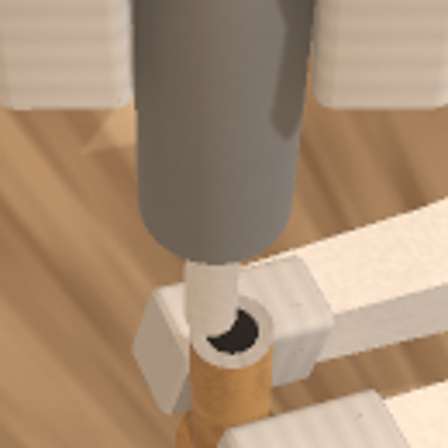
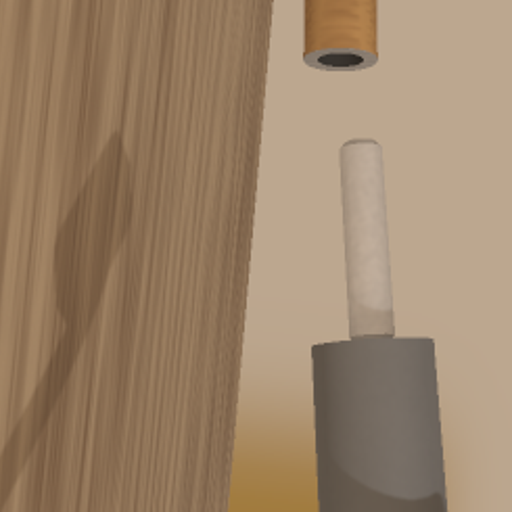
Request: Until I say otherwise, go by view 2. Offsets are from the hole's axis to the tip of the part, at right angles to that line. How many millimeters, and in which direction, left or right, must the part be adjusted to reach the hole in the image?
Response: 1.8 mm, left

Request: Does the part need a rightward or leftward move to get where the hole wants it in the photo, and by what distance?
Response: Leftward, 1.8 mm

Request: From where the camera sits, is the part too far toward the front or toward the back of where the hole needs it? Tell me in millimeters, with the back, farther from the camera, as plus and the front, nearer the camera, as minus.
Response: +2.8 mm

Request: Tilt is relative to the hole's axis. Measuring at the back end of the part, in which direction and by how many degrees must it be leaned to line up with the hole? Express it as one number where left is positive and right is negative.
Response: +3°
